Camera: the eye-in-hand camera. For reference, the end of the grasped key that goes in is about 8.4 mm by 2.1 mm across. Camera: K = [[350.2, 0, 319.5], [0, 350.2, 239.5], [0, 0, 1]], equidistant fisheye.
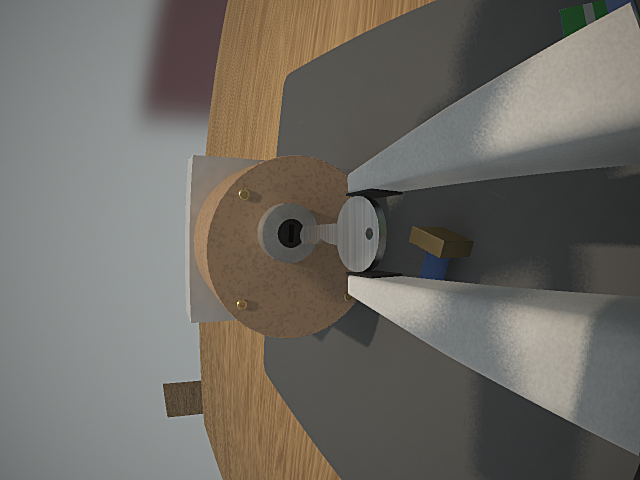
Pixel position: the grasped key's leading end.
(302, 235)
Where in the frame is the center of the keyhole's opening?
(291, 233)
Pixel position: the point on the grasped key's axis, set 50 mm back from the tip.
(366, 233)
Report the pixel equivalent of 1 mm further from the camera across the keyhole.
1.9
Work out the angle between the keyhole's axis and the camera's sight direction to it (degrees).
23°
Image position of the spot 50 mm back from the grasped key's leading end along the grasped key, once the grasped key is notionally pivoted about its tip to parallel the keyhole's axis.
(365, 247)
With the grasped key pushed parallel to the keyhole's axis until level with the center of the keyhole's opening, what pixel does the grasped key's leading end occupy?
(291, 233)
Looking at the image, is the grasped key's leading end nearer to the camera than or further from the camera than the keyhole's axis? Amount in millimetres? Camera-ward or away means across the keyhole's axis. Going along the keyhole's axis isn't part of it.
0 mm
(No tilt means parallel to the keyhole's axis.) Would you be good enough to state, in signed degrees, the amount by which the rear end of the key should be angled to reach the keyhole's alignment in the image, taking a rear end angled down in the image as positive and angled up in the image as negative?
+5°
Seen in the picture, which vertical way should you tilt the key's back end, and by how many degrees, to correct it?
Down, 5°
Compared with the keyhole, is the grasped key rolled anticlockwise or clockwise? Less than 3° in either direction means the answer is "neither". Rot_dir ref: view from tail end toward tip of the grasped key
neither
